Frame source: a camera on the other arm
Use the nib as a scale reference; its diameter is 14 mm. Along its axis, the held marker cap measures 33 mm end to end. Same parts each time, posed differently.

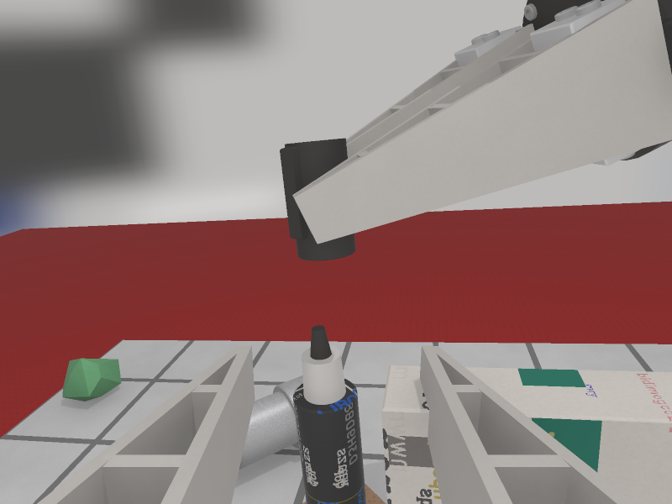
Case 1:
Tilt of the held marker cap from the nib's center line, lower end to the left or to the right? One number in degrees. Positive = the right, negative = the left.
0

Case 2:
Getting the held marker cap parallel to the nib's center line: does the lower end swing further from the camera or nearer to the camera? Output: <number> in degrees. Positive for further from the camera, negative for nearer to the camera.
4
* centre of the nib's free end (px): (318, 328)
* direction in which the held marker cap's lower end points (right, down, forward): [0.09, 0.97, 0.24]
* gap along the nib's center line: 24.3 mm

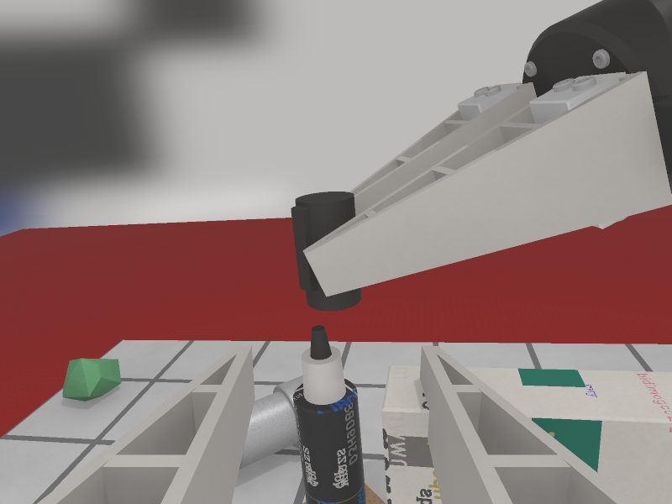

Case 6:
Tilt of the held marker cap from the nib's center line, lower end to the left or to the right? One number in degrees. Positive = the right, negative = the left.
0

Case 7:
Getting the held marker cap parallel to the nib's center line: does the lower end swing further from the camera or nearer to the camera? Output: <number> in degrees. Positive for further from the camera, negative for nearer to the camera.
0
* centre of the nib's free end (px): (318, 328)
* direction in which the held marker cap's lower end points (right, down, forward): [0.08, 0.95, 0.30]
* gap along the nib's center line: 7.6 mm

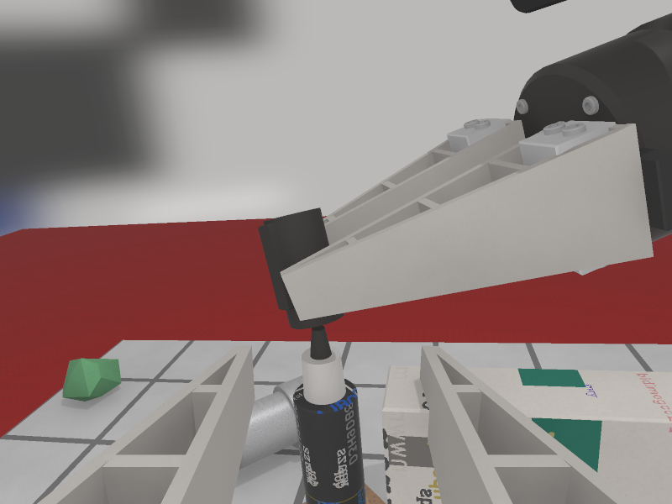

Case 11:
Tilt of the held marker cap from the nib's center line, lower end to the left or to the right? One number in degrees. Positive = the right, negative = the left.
8

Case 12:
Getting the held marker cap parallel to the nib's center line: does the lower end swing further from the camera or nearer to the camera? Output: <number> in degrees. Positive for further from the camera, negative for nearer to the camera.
11
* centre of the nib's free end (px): (318, 328)
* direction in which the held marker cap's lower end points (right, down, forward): [0.23, 0.97, 0.12]
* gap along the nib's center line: 4.0 mm

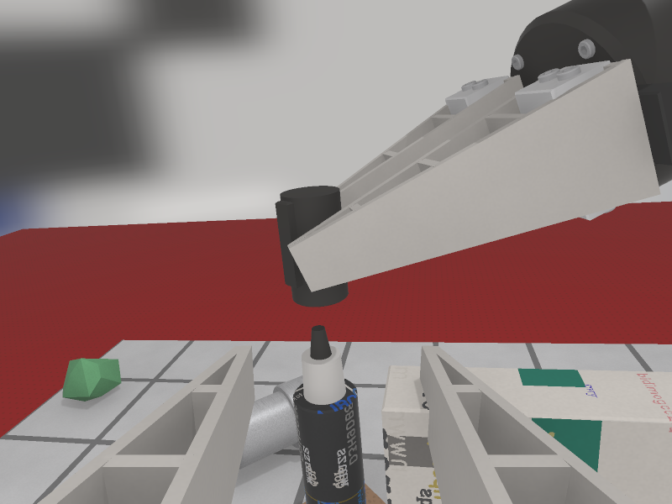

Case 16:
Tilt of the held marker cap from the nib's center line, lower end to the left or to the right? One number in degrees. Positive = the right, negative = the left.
0

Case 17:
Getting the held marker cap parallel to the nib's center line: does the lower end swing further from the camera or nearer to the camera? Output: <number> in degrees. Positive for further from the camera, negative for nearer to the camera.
-1
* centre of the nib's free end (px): (318, 328)
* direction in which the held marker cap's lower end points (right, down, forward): [0.08, 0.95, 0.31]
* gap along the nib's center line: 9.9 mm

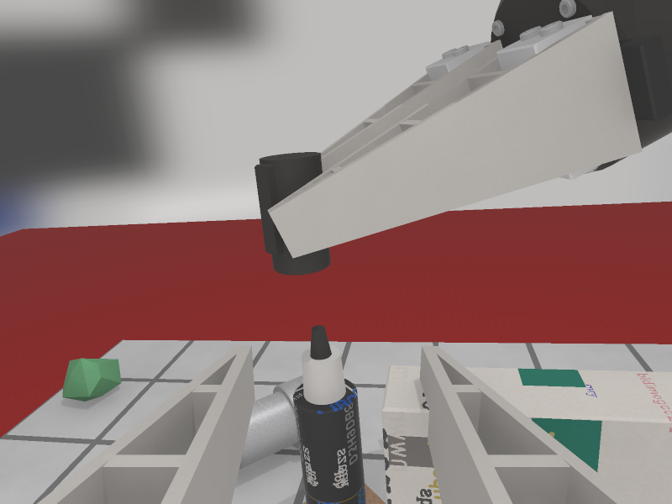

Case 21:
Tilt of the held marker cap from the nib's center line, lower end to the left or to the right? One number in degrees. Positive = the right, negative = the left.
0

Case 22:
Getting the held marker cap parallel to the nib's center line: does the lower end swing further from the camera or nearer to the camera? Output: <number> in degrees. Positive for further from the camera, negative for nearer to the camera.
0
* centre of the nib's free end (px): (318, 328)
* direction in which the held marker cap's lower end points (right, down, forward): [0.08, 0.95, 0.30]
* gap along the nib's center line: 20.7 mm

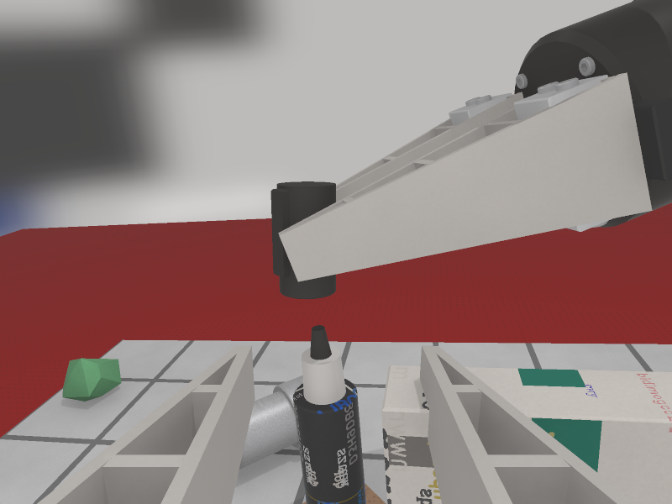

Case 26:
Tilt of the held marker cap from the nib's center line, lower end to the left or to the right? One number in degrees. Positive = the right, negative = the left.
-5

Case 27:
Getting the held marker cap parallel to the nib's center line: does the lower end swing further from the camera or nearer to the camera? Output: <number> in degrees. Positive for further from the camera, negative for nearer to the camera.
4
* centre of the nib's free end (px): (318, 328)
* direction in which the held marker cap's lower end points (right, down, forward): [0.00, 0.97, 0.22]
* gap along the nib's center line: 12.0 mm

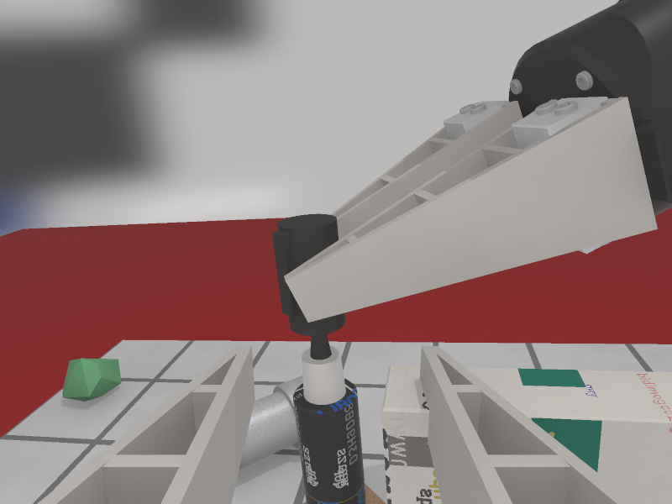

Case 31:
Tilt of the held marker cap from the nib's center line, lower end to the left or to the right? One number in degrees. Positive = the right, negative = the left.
0

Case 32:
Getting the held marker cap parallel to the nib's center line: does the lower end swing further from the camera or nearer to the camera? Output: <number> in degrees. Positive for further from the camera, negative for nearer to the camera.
0
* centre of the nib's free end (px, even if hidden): (318, 328)
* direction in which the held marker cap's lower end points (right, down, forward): [0.08, 0.95, 0.30]
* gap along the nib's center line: 1.6 mm

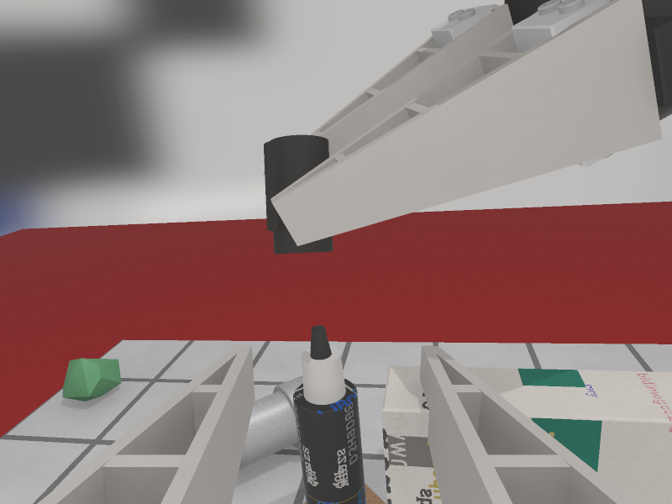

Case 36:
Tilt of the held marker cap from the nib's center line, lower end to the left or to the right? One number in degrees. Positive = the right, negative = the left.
-4

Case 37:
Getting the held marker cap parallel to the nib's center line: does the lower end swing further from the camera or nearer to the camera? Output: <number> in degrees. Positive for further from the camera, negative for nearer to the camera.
17
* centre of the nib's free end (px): (318, 328)
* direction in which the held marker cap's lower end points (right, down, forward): [0.04, 1.00, 0.01]
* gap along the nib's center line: 25.4 mm
